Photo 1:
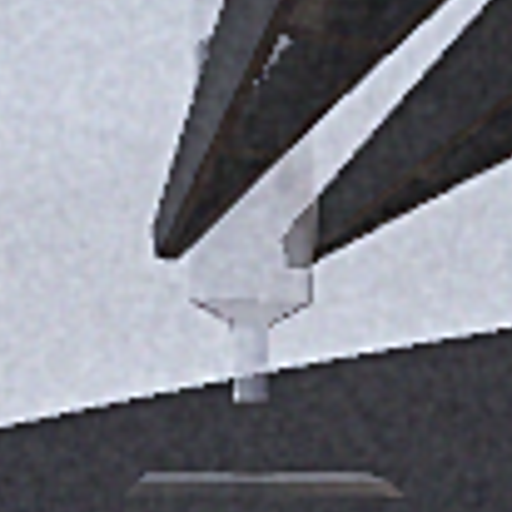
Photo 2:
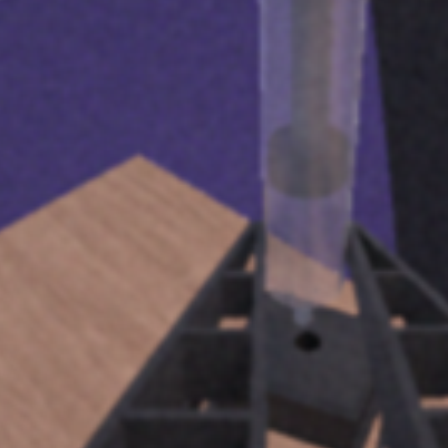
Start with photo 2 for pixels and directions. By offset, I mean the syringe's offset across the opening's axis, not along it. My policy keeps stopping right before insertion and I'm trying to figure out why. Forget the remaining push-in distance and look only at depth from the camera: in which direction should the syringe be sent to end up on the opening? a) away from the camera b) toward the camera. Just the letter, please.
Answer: a
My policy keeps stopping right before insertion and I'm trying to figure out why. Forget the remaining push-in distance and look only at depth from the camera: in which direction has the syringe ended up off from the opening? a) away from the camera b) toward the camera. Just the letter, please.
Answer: b
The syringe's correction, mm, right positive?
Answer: 1.3 mm
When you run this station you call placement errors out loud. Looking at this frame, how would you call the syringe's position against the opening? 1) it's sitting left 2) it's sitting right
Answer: 1
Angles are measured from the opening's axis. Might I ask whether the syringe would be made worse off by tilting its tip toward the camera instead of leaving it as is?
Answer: No
